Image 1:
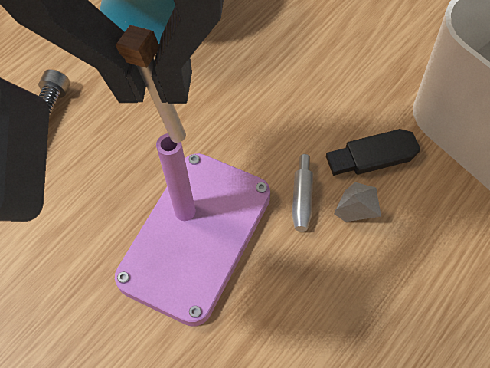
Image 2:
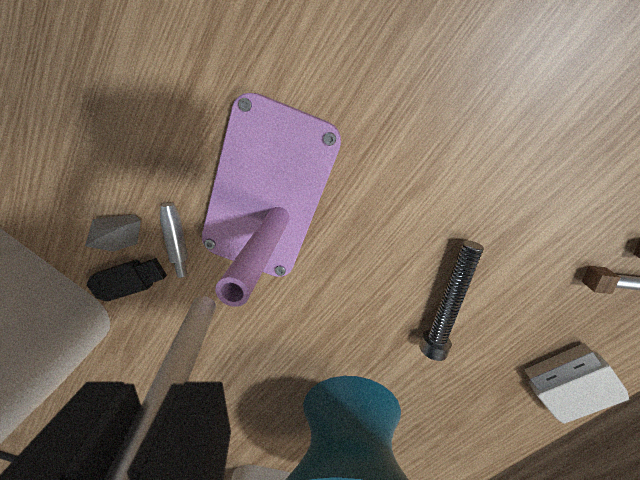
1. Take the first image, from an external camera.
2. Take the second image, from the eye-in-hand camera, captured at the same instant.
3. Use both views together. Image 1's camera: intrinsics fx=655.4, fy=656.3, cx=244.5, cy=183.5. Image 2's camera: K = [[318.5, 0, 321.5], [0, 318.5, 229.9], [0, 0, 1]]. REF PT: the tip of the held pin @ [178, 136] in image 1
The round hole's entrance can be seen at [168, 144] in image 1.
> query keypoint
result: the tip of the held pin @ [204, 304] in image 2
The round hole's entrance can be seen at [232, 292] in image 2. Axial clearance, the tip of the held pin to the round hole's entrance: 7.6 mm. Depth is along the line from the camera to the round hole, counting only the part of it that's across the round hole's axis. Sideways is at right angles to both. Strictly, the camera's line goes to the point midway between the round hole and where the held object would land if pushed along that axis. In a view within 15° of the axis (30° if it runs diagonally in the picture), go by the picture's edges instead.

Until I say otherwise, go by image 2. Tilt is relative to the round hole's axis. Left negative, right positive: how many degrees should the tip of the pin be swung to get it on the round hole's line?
8°
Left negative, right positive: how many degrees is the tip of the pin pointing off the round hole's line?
-8°
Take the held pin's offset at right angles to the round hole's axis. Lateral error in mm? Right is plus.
-4.6 mm
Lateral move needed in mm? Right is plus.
4.6 mm
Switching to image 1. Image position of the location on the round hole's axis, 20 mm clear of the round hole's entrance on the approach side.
[162, 116]
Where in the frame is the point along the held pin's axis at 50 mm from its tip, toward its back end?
[140, 51]
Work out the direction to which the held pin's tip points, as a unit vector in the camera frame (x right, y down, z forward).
[0.17, 0.51, 0.84]
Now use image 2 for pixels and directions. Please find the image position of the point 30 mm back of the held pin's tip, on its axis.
[161, 403]
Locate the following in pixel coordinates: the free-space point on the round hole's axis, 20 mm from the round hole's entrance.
[203, 339]
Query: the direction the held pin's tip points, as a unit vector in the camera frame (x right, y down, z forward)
[-0.05, -0.43, 0.90]
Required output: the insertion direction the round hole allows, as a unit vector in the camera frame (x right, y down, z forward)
[0.10, -0.40, 0.91]
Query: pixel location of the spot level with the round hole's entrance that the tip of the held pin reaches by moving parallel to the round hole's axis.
[215, 289]
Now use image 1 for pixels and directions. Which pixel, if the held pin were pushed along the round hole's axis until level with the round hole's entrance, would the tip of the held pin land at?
[180, 146]
